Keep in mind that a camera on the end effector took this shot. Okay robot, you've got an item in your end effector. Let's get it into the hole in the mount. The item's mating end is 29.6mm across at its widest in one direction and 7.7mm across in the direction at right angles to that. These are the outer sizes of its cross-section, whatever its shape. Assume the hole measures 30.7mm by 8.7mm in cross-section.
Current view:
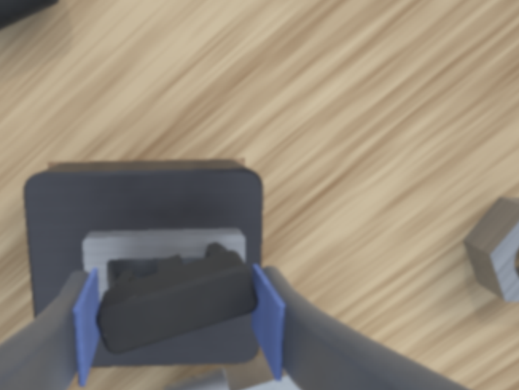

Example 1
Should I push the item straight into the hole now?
No. Turn the item 17.0° clockwise, as seen from its tail end. Shift the item 2.3 mm to the left and 1.0 mm further from the camera. Then guide it straight in.

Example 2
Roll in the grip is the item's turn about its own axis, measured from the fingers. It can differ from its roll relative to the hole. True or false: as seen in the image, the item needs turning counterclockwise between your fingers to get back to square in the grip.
False

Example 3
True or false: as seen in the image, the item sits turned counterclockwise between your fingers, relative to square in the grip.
True
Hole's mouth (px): (164, 274)
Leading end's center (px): (173, 270)
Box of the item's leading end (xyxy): [120, 240, 225, 298]
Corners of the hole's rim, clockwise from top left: (105, 259), (222, 256), (222, 288), (107, 291)
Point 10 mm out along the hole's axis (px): (165, 285)
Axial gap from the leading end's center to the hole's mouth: 0.2 mm
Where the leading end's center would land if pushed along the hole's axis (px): (173, 269)
